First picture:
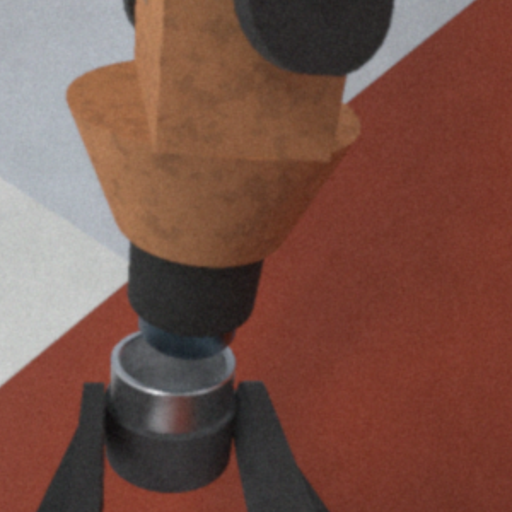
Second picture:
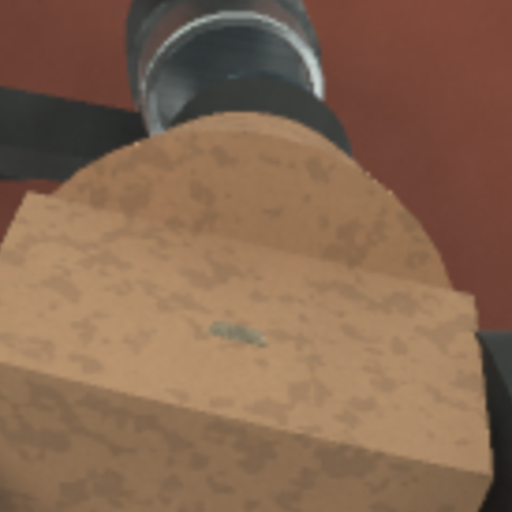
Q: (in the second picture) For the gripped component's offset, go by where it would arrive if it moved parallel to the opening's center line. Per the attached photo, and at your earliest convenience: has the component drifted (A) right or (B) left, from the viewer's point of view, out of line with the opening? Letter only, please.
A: A
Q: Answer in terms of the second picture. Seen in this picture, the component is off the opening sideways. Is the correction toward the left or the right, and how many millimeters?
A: Toward the left, 2.6 mm
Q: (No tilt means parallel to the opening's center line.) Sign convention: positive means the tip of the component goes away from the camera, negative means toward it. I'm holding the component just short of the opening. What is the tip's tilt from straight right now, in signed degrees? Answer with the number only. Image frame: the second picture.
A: 3.8
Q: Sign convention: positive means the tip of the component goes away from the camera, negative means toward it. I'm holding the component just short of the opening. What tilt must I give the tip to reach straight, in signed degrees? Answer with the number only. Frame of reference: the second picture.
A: -3.8
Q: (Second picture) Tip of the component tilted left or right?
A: Right
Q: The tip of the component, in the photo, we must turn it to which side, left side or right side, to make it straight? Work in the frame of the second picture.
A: left
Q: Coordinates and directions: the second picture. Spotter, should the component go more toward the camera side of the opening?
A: Yes
